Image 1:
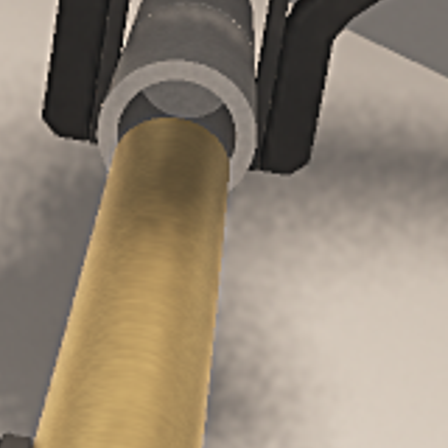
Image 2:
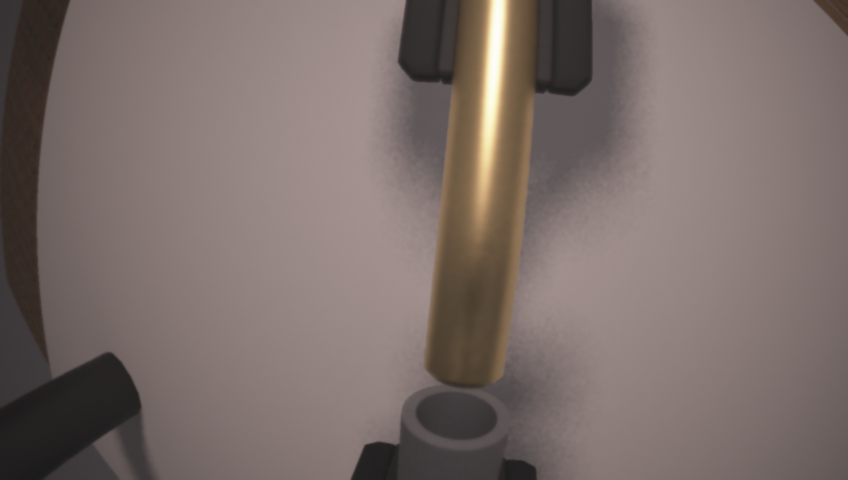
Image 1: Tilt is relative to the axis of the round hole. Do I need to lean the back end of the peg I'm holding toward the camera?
Yes.

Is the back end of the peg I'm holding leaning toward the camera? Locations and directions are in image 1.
No.
